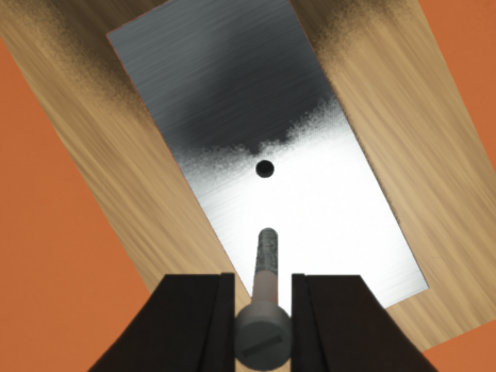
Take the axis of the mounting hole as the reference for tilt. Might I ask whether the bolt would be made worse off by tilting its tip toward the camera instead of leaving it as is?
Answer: Yes
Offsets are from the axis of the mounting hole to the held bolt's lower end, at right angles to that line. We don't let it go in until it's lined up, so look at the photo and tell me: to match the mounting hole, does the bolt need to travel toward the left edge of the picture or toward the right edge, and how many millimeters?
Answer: Toward the left edge, 0.8 mm
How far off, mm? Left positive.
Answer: -0.8 mm
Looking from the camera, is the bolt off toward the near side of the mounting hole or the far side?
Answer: Far side
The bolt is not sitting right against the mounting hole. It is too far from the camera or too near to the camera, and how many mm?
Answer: Too far from the camera, by 6.2 mm.
